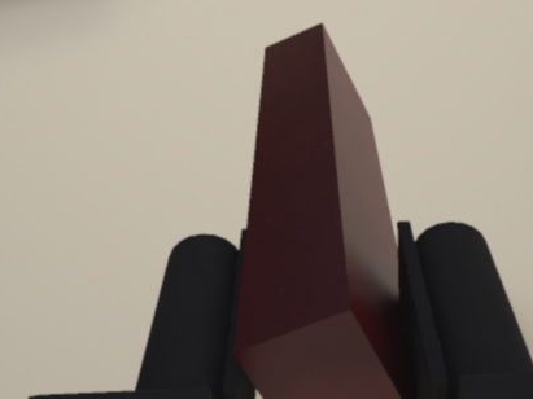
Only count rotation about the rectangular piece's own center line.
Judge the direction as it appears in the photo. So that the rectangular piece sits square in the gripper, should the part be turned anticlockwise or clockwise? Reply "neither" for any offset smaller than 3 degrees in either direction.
clockwise
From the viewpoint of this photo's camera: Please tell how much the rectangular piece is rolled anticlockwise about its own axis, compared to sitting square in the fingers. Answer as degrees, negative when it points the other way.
22
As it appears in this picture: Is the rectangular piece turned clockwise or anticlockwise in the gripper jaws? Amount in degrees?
22 degrees anticlockwise
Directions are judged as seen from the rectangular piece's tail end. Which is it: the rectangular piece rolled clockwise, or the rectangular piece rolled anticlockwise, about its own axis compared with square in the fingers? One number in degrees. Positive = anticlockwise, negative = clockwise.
22
